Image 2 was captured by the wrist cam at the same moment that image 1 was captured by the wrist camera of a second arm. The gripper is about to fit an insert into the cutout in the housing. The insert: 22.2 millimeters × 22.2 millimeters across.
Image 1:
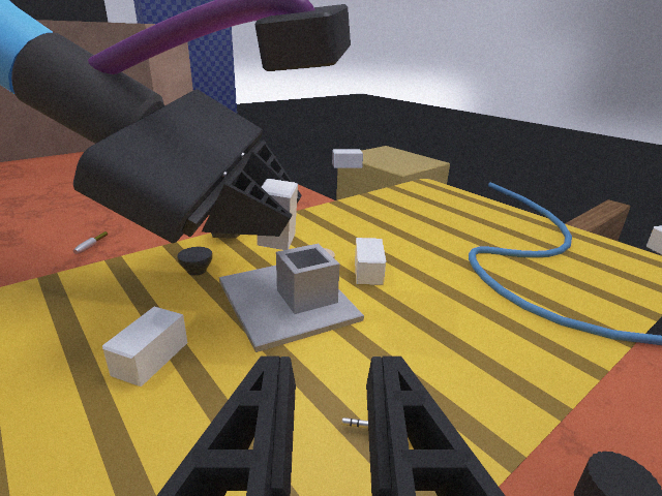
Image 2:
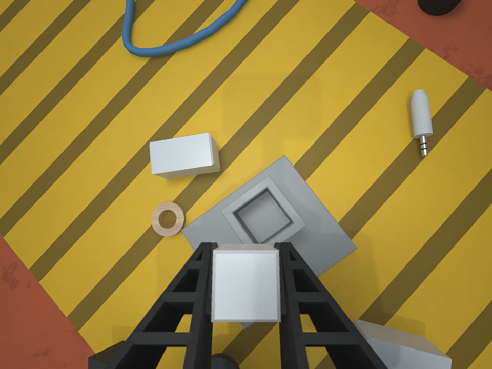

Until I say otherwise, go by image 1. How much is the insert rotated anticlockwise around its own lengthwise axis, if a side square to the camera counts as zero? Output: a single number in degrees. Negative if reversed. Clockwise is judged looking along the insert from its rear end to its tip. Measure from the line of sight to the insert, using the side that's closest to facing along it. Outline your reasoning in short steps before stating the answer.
Across its tip, its midline runs from (263, 238) to (289, 243)
Square to the camera, that would run from (262, 240) to (290, 241)
So it's rolled about 14° clockwise
So: -14
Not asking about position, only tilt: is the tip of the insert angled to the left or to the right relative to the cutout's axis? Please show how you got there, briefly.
Tip at (276, 240)
30 mm back along its center line: (277, 204)
If it were straight, that would be at (275, 201)
The difference has a component of 2.4 px to the right
At about 1.47 px/mm, that's 2.4 / 1.47 = 1.6 mm
Its rear end leans asin(1.6 / 30) = 3° that way, so its tip points to the left
So: Left
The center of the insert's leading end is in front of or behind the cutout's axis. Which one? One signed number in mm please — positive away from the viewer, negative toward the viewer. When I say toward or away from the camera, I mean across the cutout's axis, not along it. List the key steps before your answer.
Tip at (276, 240), cutout at (307, 257)
Gap along the axis ≈ 6.4 mm
Pushed straight in, it lands at (276, 248)
Its miss has a component of 9.0 px away from the viewer
Scale that way ≈ 0.65 px/mm
Offset = 9.0 / 0.65 = 13.8 mm
So: 13.8
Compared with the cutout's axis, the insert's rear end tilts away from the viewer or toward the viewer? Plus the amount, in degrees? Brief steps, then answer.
If it were straight, the insert would be seen about 64° from end-on
It's seen about 57° from end-on
Its rear end leans 64 - 57 = 7° toward the viewer, so its tip points away from the viewer
So: 7 degrees toward
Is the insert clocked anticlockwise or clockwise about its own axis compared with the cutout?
Clockwise
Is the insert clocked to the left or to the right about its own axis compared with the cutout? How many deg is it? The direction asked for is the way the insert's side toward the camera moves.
35 degrees left
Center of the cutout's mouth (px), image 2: (262, 217)
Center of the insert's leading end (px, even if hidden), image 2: (245, 266)
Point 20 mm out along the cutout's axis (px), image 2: (260, 218)
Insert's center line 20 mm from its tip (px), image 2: (245, 273)
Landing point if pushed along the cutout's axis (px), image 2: (247, 263)
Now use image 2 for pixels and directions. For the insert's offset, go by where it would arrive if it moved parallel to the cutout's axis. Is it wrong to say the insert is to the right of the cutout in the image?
Yes
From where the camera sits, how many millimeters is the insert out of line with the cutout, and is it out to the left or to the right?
8.3 mm, to the left
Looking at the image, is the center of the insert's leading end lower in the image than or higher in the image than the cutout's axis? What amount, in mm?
24.3 mm lower
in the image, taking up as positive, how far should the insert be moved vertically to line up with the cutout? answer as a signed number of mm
+24.3 mm
